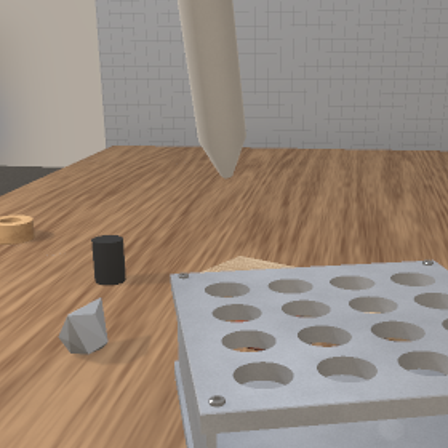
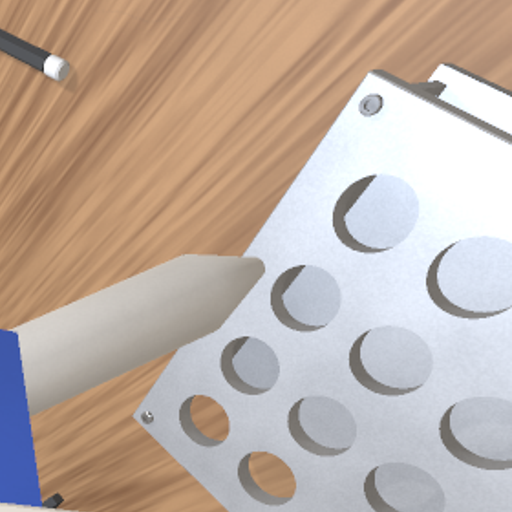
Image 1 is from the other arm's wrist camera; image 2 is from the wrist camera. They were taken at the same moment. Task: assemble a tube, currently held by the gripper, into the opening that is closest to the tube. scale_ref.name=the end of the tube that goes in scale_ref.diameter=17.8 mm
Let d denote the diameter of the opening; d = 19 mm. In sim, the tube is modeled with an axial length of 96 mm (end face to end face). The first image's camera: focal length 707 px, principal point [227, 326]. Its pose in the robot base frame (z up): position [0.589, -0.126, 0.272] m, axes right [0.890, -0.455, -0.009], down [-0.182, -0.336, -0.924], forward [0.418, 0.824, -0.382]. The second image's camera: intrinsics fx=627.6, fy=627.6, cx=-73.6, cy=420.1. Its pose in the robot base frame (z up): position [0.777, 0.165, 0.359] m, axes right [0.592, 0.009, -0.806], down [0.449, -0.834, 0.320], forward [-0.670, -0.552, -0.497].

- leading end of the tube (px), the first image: [227, 175]
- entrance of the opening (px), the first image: [227, 289]
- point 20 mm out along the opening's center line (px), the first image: [226, 243]
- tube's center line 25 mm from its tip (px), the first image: [219, 114]
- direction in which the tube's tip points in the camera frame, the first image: [0.11, 0.73, 0.67]
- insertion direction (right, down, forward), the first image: [0.01, 0.92, 0.38]
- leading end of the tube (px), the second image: [257, 267]
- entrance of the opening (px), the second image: [373, 214]
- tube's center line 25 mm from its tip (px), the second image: [160, 310]
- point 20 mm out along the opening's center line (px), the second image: [335, 227]
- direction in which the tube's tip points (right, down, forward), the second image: [0.90, -0.40, 0.16]
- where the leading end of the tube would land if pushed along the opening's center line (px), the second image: [359, 229]
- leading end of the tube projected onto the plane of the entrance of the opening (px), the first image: [228, 293]

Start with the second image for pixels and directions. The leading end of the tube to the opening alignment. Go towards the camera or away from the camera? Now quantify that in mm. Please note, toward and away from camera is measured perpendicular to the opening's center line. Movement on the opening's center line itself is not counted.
3.9 mm towards

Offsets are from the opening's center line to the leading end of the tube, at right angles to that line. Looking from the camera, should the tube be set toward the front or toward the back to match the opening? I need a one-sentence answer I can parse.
It should be set toward the front.

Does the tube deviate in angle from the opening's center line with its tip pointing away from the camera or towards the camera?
towards

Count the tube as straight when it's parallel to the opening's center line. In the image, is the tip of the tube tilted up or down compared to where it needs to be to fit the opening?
up

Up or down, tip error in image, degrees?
Up 4°

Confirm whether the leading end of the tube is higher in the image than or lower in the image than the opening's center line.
lower

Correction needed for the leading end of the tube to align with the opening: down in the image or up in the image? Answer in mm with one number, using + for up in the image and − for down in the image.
2.4

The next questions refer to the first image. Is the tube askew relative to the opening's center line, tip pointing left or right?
right

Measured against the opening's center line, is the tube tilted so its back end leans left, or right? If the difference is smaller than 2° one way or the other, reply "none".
left
